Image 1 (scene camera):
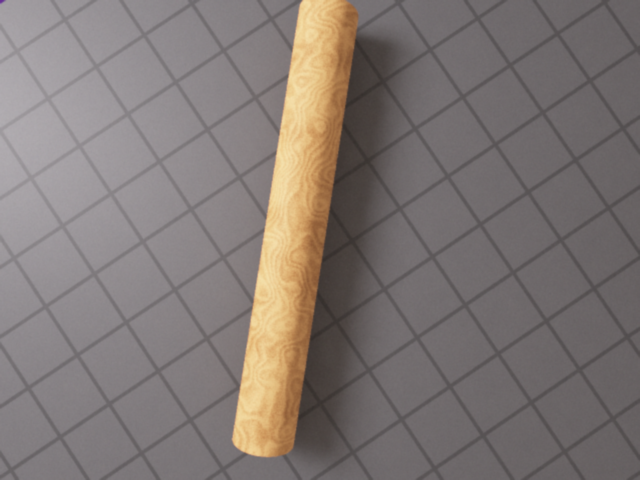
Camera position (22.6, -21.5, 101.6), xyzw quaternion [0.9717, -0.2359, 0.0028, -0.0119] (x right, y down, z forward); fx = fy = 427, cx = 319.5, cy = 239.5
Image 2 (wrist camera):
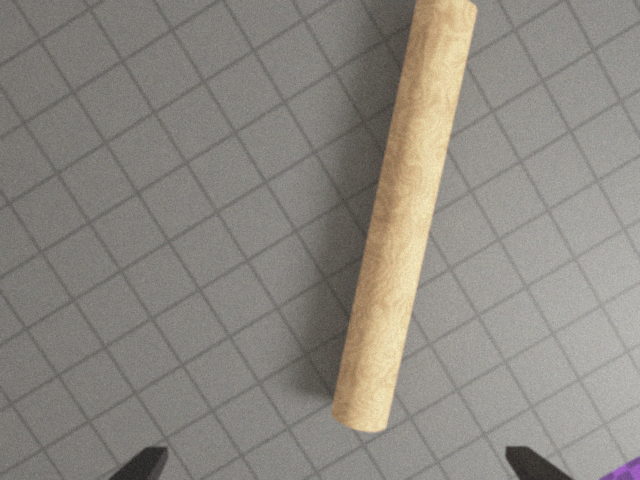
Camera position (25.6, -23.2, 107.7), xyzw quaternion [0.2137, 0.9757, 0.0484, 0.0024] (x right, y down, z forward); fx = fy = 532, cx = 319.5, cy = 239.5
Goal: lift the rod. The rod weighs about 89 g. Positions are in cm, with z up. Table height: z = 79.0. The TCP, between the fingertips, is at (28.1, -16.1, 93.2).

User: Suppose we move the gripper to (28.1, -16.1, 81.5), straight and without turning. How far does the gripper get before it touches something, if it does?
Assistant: All the way

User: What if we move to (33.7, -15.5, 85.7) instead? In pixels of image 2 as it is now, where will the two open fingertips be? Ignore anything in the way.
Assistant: (103, 430) and (327, 429)

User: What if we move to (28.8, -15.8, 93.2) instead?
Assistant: (148, 472) and (484, 472)
